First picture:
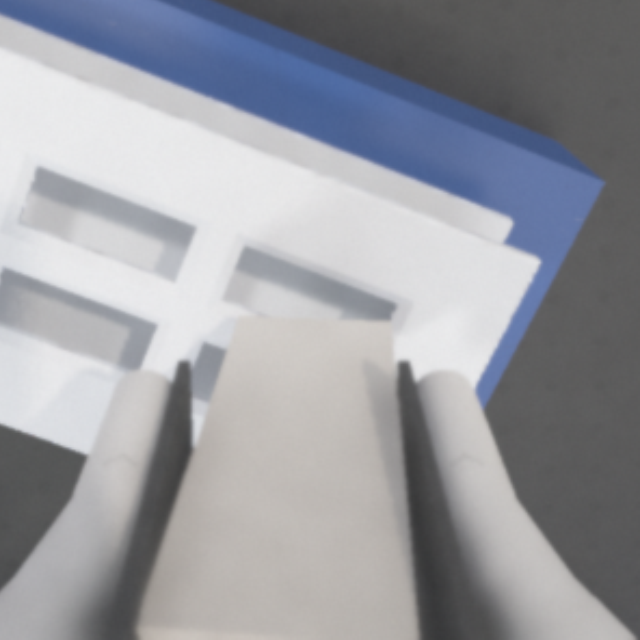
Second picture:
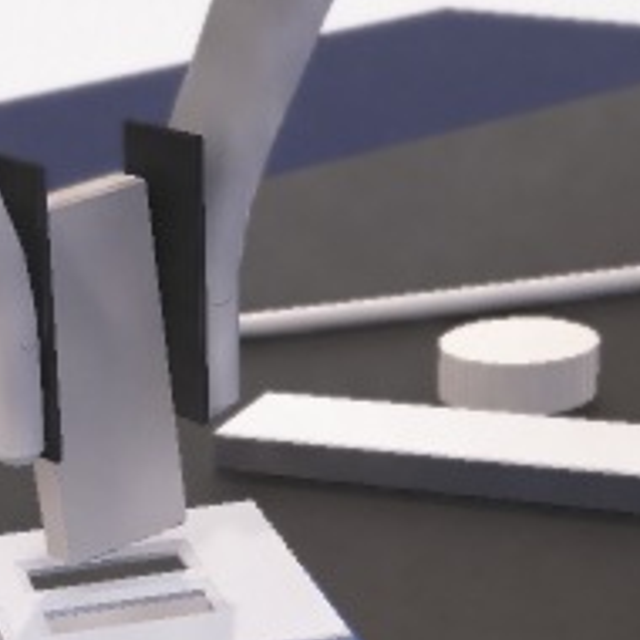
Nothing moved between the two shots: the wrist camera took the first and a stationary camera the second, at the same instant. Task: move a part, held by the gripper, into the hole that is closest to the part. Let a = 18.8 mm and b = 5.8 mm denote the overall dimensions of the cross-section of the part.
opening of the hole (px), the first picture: [309, 305]
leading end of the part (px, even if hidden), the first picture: [314, 337]
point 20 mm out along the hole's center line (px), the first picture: [309, 397]
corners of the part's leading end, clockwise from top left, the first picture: [244, 317], [386, 323], [385, 357], [244, 351]
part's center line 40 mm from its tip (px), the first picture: [283, 603]
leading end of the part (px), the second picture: [118, 541]
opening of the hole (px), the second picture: [107, 564]
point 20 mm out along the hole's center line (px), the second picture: [96, 422]
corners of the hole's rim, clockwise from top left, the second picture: [24, 564], [177, 542], [191, 564], [34, 587]
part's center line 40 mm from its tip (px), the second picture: [75, 243]
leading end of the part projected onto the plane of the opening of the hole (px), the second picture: [120, 568]
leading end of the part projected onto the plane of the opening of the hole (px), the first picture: [314, 322]
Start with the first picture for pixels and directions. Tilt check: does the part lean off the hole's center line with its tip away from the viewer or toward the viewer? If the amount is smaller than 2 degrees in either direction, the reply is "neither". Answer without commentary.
neither
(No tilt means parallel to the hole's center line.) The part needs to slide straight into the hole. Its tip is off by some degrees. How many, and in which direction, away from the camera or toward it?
2 degrees, away from the camera.
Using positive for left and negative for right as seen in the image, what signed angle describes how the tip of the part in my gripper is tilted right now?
-4°
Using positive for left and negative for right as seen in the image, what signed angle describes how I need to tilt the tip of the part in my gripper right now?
4°
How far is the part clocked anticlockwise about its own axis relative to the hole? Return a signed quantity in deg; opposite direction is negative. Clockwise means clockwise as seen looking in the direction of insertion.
22
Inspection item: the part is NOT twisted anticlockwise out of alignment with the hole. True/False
False
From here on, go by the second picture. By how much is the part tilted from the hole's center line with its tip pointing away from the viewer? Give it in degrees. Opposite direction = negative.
1
